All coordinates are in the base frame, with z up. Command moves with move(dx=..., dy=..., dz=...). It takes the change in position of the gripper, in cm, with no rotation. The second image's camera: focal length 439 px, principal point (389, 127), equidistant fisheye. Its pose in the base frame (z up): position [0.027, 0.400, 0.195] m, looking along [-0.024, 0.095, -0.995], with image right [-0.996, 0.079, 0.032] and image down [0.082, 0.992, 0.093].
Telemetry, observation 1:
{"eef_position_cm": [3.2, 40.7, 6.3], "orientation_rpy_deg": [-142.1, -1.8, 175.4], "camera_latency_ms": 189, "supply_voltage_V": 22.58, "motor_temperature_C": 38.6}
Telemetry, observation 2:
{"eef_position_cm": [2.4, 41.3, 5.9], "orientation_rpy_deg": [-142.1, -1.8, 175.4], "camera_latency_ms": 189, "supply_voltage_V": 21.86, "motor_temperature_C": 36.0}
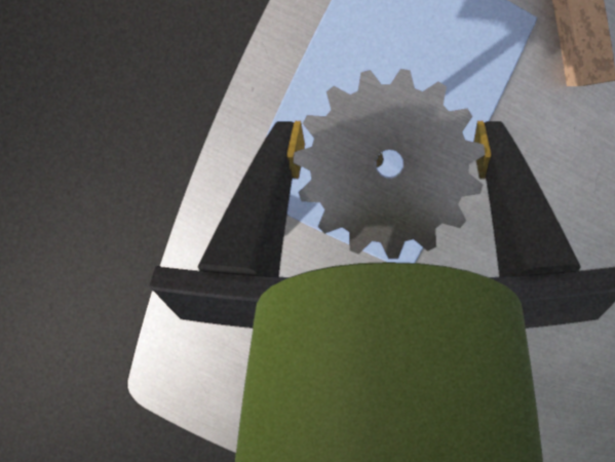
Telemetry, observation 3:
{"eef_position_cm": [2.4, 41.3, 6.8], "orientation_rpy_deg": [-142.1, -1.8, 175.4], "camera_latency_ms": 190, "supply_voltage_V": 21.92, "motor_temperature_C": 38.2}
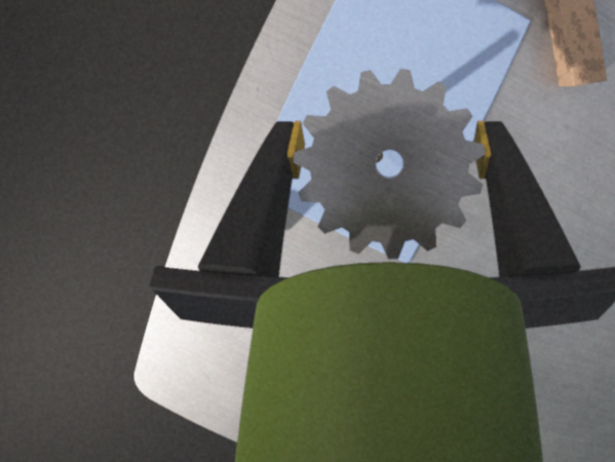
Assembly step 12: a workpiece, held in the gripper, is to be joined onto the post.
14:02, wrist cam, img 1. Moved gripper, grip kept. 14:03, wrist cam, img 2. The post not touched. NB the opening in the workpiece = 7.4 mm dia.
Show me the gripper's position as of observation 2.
[2.4, 41.3, 5.9]
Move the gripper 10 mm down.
move(dx=0.0, dy=0.0, dz=-1.0)
